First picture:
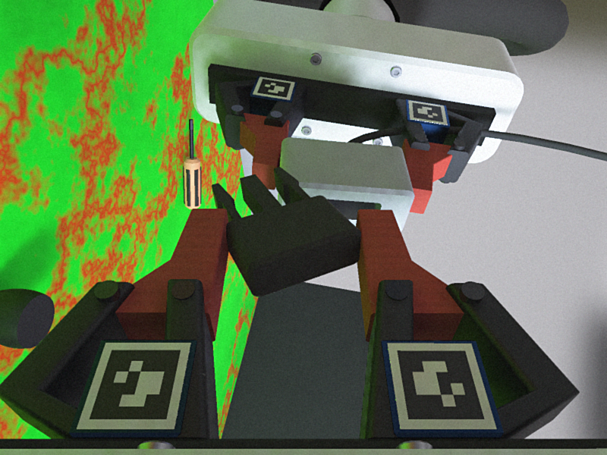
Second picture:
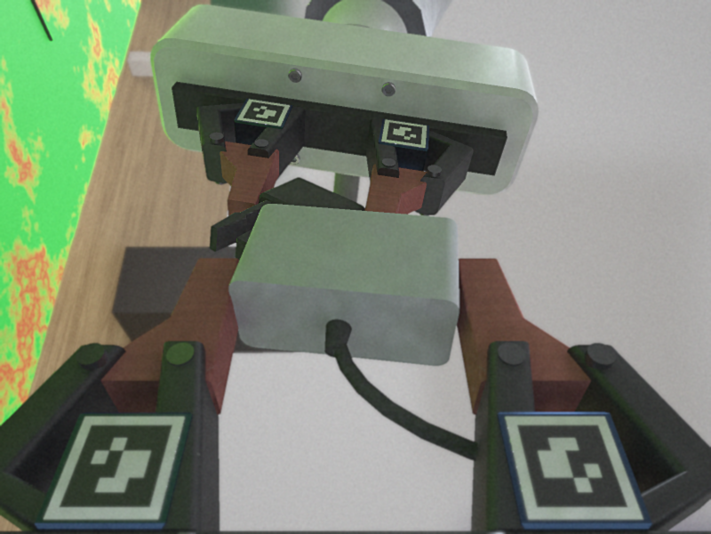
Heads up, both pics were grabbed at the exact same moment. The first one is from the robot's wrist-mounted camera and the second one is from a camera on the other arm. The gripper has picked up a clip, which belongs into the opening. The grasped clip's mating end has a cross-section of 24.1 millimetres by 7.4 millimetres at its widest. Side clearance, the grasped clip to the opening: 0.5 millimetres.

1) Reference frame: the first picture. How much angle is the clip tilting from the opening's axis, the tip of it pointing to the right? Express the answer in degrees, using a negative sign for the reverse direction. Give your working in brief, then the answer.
Tip at [248, 186]
30 mm back along its center line: [286, 235]
If it were straight, that would be at [239, 263]
The difference has a component of 48.3 px to the right
At about 4.01 px/mm, that's 48.3 / 4.01 = 12.0 mm
Its back end leans asin(12.0 / 30) = 24° that way, so its tip points to the left
=> -24
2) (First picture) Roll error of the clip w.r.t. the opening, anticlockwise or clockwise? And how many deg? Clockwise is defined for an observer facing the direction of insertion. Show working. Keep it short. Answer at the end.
Across its tip, its midline runs from [213, 196] to [282, 177]
Matched to the opening, that would run from [212, 191] to [282, 181]
So it's rolled about 8° anticlockwise
=> anticlockwise, 8°
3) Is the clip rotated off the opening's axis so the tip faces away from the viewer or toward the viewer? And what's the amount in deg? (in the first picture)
away, 14°
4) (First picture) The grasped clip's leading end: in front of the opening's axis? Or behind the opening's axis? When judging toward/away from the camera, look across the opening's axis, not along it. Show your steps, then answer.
Tip at [248, 186], opening at [342, 209]
Gap along the axis ≈ 5.3 mm
Pushed straight in, it lands at [250, 175]
Its miss has a component of 33.7 px toward the viewer
Scale that way ≈ 2.38 px/mm
Offset = 33.7 / 2.38 = 14.2 mm
=> in front
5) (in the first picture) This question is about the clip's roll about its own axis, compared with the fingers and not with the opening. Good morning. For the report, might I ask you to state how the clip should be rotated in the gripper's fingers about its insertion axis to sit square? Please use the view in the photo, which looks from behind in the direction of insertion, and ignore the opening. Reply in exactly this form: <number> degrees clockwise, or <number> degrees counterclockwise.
5 degrees clockwise
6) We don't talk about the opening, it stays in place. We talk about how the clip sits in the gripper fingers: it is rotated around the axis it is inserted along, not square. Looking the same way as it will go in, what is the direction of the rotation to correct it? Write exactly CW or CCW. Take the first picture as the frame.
CW
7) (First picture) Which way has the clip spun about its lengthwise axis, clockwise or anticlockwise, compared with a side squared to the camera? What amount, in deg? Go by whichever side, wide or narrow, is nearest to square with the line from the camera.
clockwise, 25°
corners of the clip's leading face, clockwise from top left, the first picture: [211, 184], [280, 166], [283, 188], [215, 206]
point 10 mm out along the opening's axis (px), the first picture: [344, 231]
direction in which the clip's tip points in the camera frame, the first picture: [-0.41, -0.48, 0.78]
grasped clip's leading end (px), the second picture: [241, 253]
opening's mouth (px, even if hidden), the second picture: [355, 244]
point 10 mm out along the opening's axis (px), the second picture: [360, 217]
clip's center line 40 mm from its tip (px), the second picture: [323, 207]
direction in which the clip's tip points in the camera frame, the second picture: [-0.49, 0.39, -0.78]
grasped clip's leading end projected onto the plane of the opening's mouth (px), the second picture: [235, 267]
